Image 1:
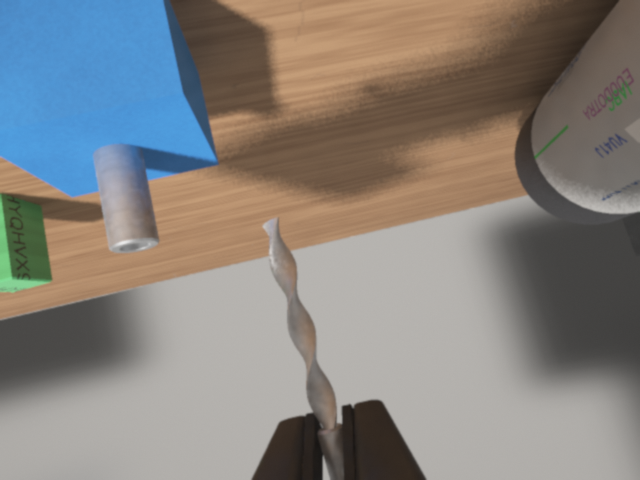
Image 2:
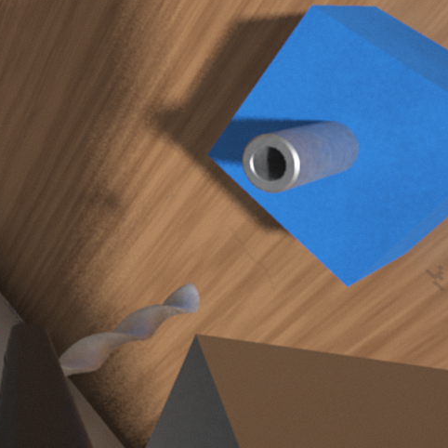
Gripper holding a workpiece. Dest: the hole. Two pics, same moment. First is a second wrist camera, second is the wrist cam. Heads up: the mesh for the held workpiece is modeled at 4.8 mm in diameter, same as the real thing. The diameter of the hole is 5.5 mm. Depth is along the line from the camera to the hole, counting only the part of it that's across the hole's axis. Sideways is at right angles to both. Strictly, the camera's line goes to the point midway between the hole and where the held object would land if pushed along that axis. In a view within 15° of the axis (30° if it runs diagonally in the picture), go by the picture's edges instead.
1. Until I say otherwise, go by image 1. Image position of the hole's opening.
(135, 247)

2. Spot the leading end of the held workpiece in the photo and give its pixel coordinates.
(270, 222)

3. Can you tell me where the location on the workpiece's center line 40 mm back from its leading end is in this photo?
(333, 439)

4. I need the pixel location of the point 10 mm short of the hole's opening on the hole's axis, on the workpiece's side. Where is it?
(144, 297)

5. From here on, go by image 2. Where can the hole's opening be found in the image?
(268, 163)

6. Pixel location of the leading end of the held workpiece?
(193, 296)

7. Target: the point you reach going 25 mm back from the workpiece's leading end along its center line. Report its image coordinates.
(92, 352)

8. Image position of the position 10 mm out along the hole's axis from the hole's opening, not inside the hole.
(230, 174)

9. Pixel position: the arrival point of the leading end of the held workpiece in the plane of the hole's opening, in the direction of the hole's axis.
(202, 292)

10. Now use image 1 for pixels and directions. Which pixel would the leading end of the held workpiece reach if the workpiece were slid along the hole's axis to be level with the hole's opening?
(267, 209)

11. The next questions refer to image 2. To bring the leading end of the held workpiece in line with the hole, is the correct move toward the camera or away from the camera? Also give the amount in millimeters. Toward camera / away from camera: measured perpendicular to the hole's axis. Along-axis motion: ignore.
Toward, 22 mm

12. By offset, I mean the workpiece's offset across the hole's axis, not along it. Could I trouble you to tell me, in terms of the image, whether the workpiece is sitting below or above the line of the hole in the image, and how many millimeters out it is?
Below, 16 mm

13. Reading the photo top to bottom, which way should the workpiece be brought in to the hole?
Toward the top

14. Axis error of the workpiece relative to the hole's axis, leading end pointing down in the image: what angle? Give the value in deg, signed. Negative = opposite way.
-3.3

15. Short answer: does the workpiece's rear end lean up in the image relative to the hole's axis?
No
